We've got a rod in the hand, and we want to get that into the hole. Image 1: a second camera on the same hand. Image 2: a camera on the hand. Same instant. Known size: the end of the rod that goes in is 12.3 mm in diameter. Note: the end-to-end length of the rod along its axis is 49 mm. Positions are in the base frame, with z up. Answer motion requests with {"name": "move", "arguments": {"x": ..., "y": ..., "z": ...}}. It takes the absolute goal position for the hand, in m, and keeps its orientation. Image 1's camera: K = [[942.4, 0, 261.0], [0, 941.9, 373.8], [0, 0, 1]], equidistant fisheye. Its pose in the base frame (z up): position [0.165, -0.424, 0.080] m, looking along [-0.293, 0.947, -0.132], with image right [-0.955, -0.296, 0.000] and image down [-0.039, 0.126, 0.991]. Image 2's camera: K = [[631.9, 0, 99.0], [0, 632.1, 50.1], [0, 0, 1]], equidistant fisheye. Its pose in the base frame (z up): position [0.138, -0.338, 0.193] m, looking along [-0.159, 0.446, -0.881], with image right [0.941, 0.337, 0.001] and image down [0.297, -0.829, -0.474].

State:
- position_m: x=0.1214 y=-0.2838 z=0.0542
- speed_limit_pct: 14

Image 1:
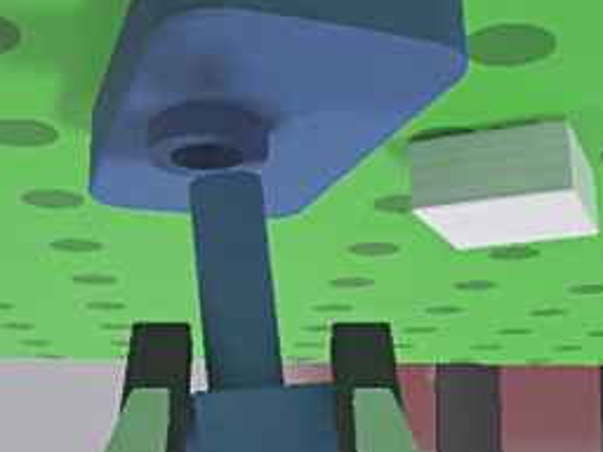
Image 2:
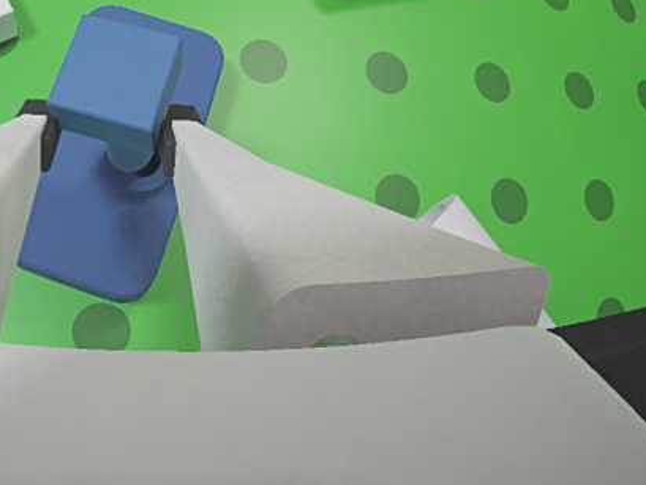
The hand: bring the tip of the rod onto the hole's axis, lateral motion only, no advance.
{"name": "move", "arguments": {"x": 0.1243, "y": -0.2829, "z": 0.0542}}
